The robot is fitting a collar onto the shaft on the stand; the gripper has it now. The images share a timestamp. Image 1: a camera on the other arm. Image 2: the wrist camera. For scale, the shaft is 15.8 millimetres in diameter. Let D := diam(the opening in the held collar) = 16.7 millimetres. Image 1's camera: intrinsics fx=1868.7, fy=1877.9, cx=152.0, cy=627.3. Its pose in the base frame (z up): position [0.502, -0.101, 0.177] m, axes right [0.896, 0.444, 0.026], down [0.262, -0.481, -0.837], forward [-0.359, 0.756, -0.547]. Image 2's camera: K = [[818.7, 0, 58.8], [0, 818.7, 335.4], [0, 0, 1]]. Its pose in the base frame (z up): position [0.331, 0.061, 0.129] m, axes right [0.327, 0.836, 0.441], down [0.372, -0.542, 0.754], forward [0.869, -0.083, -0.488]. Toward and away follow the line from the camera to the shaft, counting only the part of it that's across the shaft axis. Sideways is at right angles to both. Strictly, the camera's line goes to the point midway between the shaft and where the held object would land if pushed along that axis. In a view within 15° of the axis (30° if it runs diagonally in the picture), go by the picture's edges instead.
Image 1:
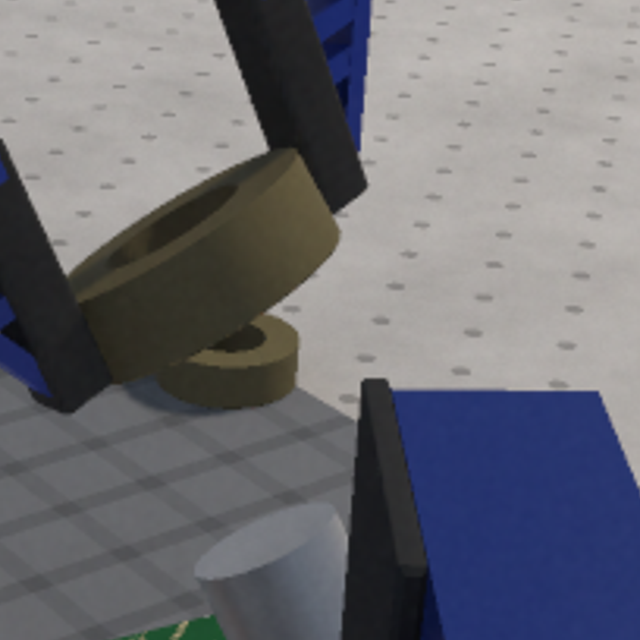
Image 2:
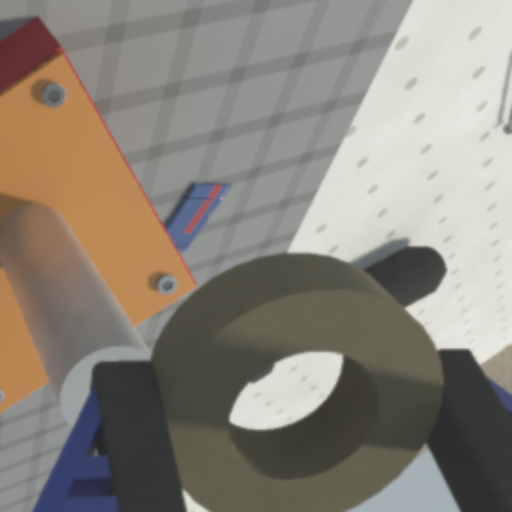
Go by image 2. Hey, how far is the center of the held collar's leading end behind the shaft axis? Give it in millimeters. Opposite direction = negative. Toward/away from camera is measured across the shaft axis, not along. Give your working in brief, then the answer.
Image 2: leading end at [273, 371], shaft at [112, 393]
Image 1: leading end at [216, 305], shaft at [264, 540]
Let g be the gap along the axis, d the offset away from image 2's camera, and s the offset to the right in image 2
s ≈ 19.1 mm
In image 2 it looks 6.4 mm out along the axis: 0.59 g + 0.8 d - 0.11 s = 6.4
In image 1 it looks 25.1 mm out along the axis: 0.96 g - 0.15 d + 0.24 s = 25.1
Solving: g = 20.7 mm, d = -4.6 mm
Final answer: -4.6
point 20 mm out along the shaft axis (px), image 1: [181, 364]
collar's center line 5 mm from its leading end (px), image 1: [193, 266]
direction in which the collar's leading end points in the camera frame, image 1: [0.51, 0.79, 0.33]
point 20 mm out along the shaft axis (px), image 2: [156, 478]
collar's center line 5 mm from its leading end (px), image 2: [288, 394]
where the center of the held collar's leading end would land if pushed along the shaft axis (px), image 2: [208, 297]
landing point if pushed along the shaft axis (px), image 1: [293, 474]
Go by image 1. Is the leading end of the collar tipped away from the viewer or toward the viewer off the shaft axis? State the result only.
away
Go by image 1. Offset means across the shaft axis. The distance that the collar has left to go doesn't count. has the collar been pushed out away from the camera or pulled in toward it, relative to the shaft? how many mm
pushed out away from the camera, 18.8 mm
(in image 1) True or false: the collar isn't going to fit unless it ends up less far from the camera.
True
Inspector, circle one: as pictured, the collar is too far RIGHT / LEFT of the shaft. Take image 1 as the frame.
Right
